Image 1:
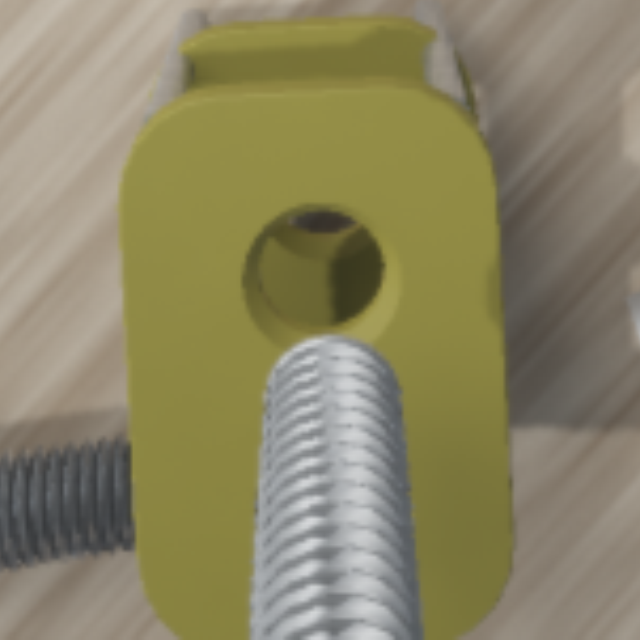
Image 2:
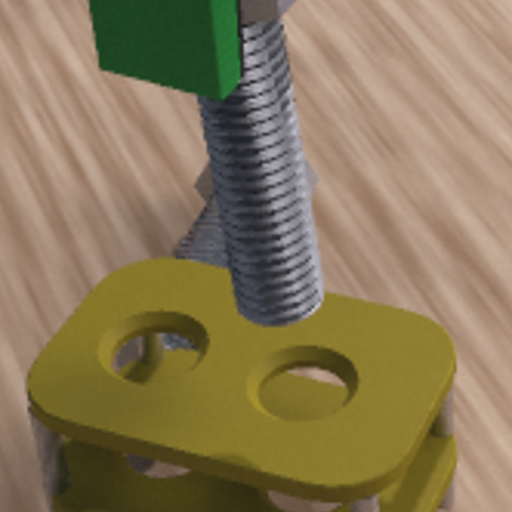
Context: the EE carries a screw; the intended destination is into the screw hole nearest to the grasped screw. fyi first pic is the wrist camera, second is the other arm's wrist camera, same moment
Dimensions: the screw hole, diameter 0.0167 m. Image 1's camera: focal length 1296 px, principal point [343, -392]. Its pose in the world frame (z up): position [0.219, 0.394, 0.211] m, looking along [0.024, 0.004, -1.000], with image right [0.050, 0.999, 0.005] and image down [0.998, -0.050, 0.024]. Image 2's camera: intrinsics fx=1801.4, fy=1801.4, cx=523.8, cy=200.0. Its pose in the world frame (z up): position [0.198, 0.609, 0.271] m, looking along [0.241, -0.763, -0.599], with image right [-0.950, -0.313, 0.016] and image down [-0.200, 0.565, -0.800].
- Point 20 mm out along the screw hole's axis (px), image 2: [296, 299]
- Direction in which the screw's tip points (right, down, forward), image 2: [0.05, 0.81, 0.59]
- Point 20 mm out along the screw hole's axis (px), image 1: [319, 376]
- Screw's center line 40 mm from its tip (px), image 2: [248, 112]

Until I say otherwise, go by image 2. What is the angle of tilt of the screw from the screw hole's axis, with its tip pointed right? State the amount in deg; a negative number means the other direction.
3.9

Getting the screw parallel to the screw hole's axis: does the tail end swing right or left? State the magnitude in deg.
Right, 3.9°
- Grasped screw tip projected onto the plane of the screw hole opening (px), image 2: [288, 384]
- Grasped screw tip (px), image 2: [281, 300]
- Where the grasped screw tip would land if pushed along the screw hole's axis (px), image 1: [333, 297]
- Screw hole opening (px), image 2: [302, 382]

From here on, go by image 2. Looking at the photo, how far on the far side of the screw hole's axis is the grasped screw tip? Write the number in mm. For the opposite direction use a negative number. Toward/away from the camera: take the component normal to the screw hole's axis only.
0
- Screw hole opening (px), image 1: [321, 281]
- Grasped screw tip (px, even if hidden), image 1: [332, 395]
